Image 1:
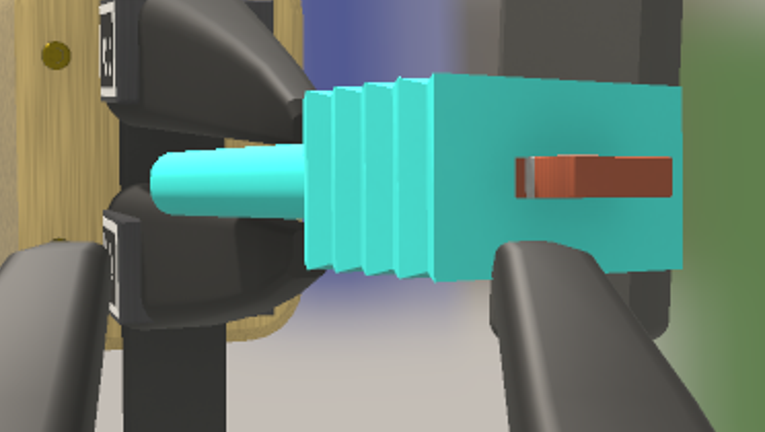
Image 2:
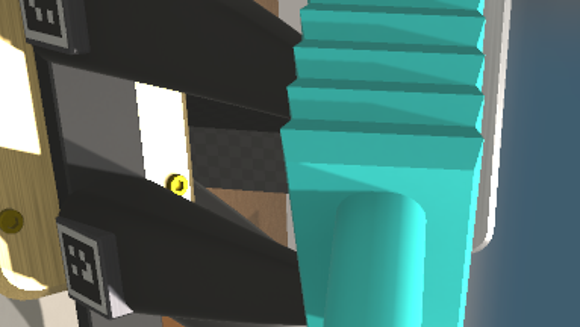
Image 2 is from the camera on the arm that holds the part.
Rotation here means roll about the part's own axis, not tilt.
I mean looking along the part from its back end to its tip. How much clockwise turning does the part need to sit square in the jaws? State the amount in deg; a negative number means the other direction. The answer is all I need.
2
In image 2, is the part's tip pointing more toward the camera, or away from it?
away
